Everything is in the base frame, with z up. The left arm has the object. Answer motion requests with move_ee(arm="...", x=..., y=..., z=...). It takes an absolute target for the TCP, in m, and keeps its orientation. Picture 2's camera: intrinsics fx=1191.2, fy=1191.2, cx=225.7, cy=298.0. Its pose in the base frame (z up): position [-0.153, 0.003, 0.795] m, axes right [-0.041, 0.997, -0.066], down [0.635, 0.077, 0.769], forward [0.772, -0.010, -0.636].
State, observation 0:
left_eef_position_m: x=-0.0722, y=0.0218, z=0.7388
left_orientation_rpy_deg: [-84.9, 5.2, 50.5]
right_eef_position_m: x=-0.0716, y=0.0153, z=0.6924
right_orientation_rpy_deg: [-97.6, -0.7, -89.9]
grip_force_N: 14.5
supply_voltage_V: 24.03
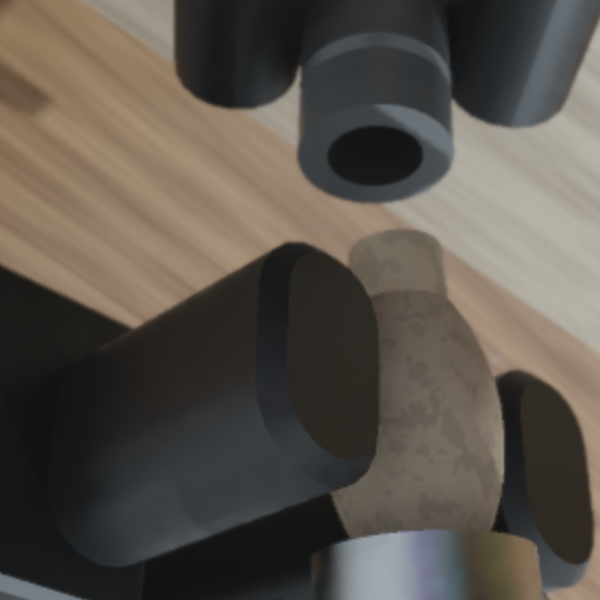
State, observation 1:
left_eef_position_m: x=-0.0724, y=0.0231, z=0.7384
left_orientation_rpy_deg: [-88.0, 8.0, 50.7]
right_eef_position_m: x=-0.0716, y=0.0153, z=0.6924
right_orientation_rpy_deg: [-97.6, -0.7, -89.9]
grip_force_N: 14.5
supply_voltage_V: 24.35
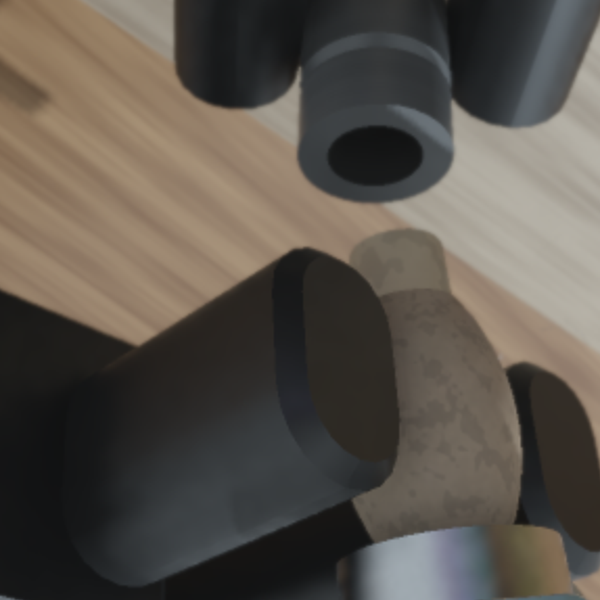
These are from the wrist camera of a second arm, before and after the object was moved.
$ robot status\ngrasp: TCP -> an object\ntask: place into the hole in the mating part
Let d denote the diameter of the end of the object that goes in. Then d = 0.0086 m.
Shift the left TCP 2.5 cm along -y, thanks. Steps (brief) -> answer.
Now at x=-0.0724, y=0.0231, z=0.7384
Move by x=0.0000, y=-0.0250, z=0.0000
x: -0.0724 + 0.0000 = -0.0724
y: 0.0231 - 0.0250 = -0.0019
z: 0.7384 + 0.0000 = 0.7384
Final answer: move_ee(arm="left", x=-0.0724, y=-0.0019, z=0.7384)
